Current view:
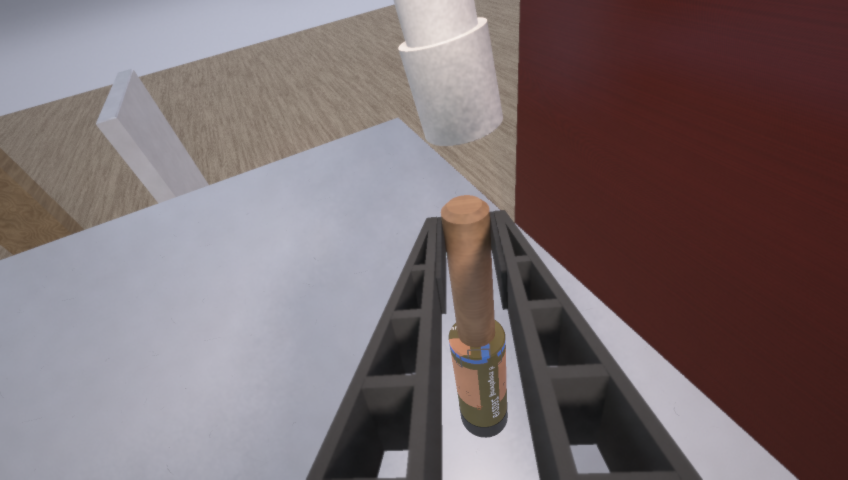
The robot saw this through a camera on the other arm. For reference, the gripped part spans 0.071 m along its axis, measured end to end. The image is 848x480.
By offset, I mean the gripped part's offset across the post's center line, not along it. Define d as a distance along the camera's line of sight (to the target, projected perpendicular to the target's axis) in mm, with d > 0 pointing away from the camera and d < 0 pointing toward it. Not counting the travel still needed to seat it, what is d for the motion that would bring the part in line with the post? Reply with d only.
-6

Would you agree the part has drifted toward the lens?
No

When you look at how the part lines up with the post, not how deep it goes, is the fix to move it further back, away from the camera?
No

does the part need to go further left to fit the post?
yes

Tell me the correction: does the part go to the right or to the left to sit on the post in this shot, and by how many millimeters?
To the left, 2 millimeters

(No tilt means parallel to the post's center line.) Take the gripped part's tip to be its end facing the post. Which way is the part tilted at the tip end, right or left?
Right

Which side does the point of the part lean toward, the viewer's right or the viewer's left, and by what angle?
The viewer's right, 8°

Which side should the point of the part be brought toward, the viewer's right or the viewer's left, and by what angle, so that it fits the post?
The viewer's left, 8°

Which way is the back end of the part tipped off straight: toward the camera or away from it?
The back end is tipped toward the camera.
